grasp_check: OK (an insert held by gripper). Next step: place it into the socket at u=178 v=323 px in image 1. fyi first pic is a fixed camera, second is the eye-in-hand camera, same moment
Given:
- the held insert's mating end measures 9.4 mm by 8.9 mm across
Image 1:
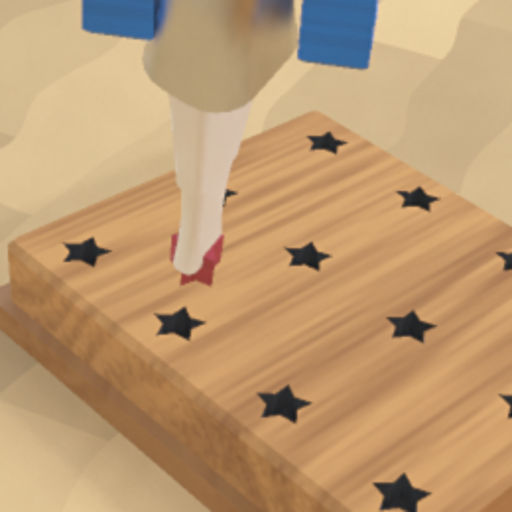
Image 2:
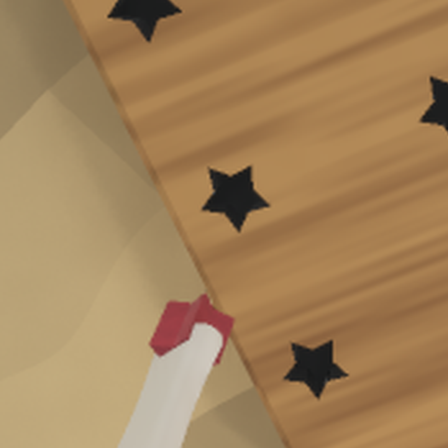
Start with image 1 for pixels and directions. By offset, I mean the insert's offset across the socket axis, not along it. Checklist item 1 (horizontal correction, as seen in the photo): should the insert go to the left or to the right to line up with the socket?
Left
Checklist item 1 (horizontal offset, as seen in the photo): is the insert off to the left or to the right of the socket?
Right
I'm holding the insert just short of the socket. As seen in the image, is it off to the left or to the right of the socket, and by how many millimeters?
To the right, 2.9 mm
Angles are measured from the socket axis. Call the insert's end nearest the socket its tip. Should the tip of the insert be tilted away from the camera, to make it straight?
No
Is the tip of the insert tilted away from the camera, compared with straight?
Yes
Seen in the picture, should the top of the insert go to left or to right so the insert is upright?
left
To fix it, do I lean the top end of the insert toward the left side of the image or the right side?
Left side
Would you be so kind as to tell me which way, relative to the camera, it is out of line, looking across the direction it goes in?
Toward the camera
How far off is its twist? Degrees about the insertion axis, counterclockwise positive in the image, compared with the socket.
+15
